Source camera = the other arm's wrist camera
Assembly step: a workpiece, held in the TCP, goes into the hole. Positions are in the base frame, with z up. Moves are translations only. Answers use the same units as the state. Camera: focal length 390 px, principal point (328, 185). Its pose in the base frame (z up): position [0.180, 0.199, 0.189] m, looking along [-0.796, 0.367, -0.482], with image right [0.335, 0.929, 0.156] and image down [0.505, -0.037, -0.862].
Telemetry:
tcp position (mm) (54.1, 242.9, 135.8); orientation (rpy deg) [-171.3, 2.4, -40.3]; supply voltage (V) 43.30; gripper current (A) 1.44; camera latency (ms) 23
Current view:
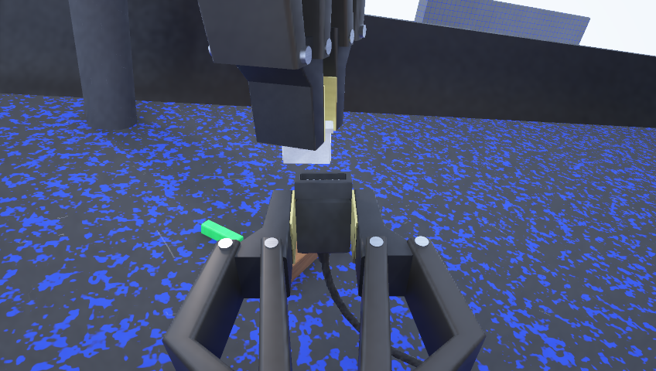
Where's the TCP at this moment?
(54.1, 242.9, 135.8)
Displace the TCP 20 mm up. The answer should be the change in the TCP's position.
(0.0, 0.0, 20.0)
